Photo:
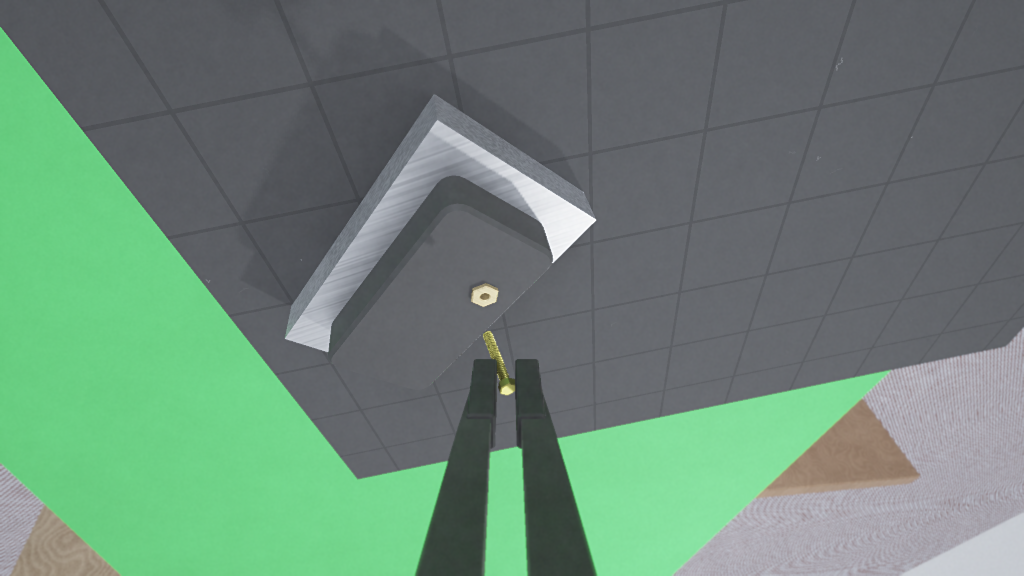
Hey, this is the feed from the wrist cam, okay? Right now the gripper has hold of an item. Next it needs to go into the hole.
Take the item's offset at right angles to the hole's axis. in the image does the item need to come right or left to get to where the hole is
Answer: right

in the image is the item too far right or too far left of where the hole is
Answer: too far left

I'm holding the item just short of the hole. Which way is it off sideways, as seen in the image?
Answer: Left.

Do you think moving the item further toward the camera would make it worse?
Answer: Yes

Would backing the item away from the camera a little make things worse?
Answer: No

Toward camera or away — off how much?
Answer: 2.2 mm toward the camera.

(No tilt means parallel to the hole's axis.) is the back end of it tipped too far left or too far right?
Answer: right

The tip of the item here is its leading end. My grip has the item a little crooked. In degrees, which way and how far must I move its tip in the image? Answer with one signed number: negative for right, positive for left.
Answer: -9°

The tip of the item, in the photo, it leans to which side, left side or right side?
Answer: left
